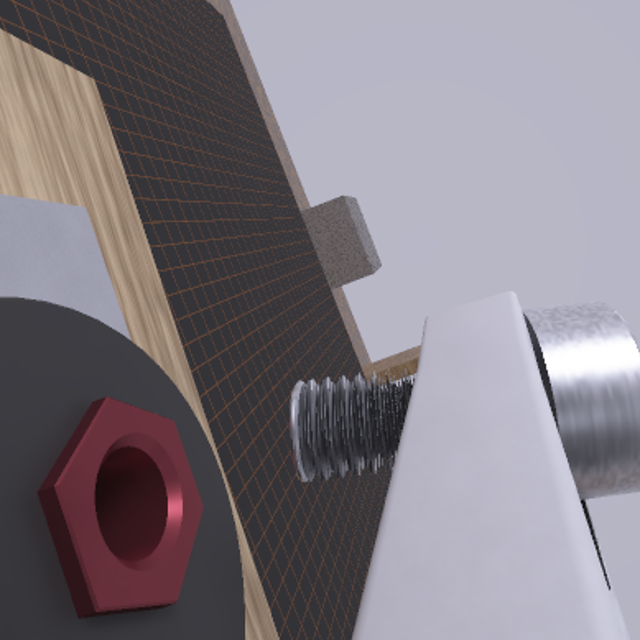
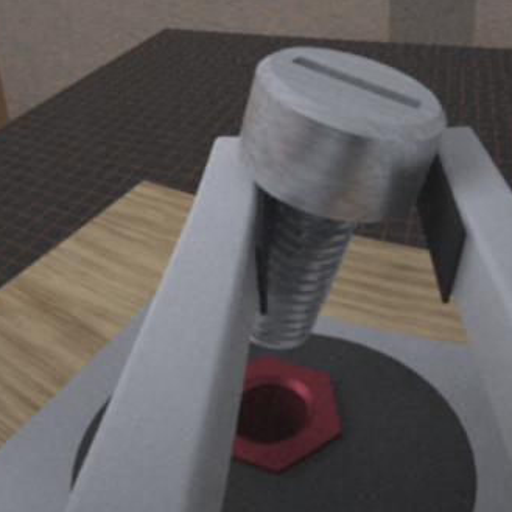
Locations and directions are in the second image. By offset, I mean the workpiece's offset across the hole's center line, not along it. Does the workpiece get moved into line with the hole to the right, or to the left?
left
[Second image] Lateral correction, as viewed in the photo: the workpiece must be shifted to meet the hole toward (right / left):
Left
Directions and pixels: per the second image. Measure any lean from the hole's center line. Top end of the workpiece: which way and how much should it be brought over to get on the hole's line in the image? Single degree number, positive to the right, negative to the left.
-16°
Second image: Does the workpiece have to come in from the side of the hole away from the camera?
Yes
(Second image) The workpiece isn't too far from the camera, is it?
Yes, it is.
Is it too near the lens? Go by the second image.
No
